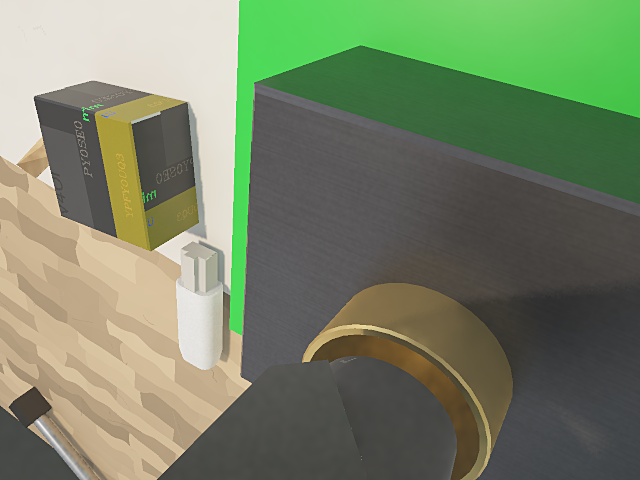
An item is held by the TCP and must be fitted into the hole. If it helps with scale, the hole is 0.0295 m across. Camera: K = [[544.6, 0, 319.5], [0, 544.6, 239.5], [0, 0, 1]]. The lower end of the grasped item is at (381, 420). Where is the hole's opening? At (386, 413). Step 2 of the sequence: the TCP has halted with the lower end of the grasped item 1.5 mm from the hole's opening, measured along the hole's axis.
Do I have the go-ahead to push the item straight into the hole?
Yes. It's lined up and straight, so slide it straight in.
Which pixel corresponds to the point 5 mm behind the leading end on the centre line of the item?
(367, 443)
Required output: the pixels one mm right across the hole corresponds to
6.6
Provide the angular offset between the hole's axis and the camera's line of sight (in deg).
50.3 deg
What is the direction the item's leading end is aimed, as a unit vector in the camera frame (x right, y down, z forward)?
[0.51, -0.42, 0.75]
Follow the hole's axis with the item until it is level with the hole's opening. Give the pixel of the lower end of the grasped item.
(385, 413)
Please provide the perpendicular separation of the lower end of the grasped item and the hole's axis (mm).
0 mm
